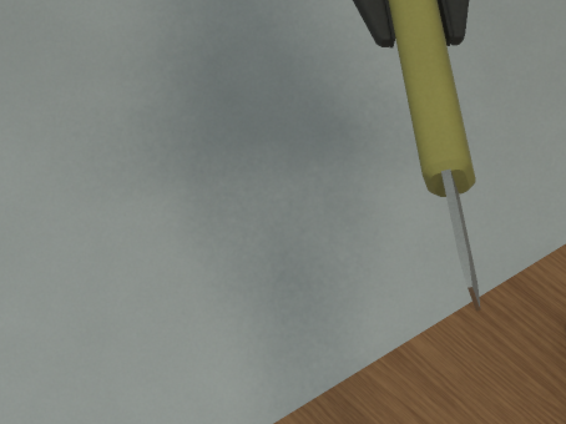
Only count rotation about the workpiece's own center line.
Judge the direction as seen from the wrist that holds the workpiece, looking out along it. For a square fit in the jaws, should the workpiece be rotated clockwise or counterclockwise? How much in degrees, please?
counterclockwise, 19.8°
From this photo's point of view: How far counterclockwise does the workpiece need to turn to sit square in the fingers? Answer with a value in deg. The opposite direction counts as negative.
-19.8
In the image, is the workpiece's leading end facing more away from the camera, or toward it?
toward
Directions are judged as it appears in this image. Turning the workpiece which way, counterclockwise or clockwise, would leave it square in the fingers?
clockwise
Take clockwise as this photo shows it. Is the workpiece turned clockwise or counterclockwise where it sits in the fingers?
counterclockwise
